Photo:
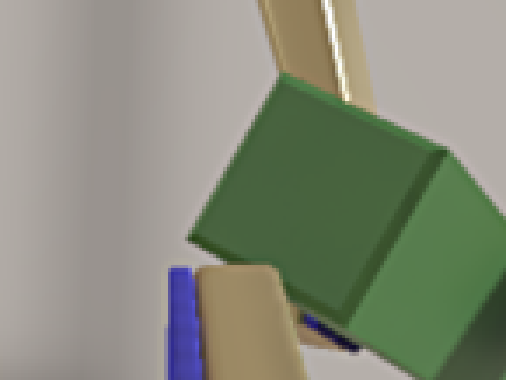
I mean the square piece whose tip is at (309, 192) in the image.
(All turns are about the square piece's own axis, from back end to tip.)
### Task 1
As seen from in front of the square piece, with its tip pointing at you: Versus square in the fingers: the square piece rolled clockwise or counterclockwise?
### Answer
clockwise

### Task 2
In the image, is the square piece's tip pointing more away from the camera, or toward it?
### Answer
toward

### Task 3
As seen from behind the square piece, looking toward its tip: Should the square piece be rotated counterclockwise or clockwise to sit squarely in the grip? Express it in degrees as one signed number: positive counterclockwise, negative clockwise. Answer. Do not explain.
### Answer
-20
